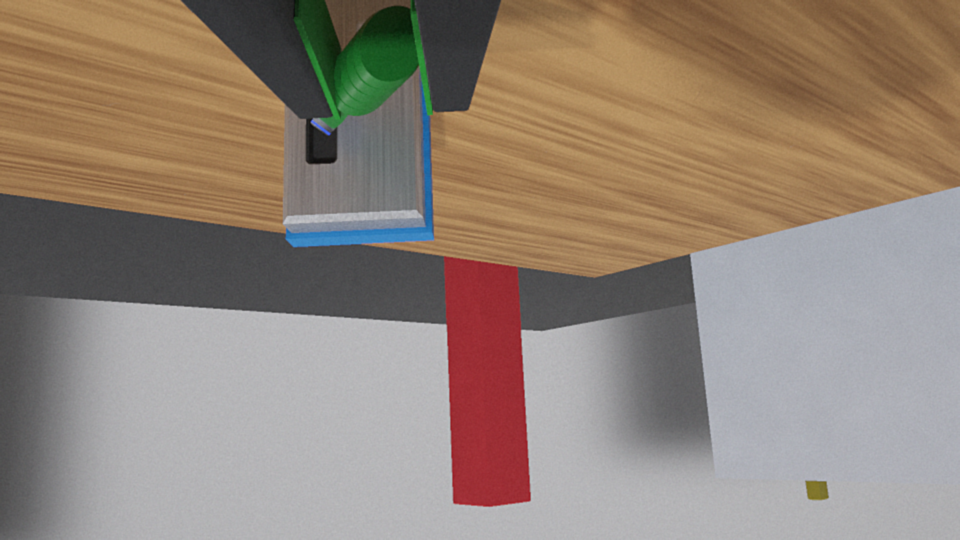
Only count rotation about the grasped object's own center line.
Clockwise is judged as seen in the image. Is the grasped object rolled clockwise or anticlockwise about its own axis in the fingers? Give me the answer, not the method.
Clockwise

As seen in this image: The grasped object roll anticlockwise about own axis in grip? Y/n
No

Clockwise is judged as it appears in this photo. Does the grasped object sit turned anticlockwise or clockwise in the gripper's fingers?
Clockwise

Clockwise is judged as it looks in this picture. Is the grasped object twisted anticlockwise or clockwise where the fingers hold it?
Clockwise
